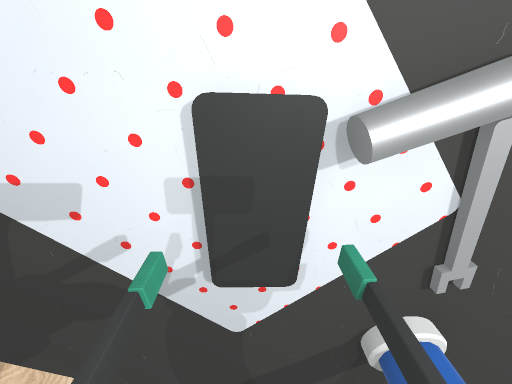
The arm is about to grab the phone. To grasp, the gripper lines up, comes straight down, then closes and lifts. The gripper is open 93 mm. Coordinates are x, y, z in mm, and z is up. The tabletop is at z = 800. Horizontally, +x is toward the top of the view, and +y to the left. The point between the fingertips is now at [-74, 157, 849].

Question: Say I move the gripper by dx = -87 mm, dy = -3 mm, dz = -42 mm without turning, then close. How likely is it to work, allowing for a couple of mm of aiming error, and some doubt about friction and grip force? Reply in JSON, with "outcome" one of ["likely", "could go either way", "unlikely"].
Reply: {"outcome": "unlikely"}

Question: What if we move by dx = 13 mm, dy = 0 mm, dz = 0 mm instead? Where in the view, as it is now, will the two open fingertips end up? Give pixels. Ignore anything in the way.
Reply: [160, 242] and [344, 236]

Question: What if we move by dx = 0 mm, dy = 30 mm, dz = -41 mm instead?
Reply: [144, 216] and [274, 212]
